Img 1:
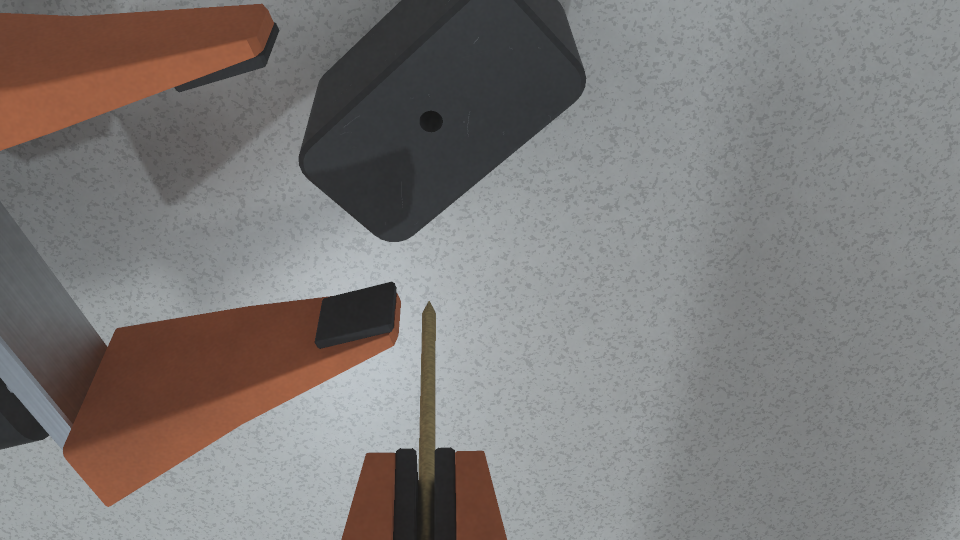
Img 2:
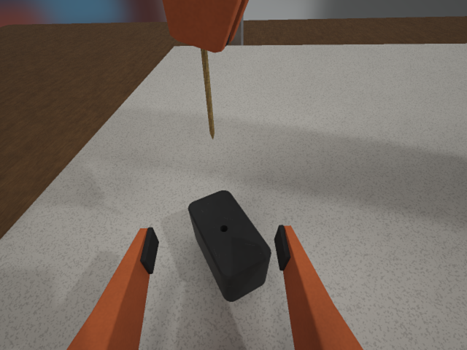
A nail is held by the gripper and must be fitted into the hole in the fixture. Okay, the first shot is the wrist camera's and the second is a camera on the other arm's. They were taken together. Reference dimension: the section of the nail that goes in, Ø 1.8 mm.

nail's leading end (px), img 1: [429, 301]
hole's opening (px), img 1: [431, 121]
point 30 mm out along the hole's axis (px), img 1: [429, 199]
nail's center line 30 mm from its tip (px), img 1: [426, 462]
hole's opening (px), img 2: [223, 228]
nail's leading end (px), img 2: [212, 139]
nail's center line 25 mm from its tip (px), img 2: [205, 69]
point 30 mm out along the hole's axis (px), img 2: [220, 193]
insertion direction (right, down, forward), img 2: [0.03, 0.70, 0.71]
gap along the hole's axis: 0.0602 m
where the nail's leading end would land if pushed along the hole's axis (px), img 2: [221, 227]
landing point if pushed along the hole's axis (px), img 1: [431, 115]

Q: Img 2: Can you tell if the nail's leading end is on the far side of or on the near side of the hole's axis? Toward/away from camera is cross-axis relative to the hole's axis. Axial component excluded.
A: far side

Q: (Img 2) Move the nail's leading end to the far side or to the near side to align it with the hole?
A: near side

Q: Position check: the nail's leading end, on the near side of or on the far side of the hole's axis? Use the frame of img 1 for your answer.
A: near side

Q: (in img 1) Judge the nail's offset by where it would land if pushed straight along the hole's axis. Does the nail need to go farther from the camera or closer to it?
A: Farther from the camera, by 1.3 mm.
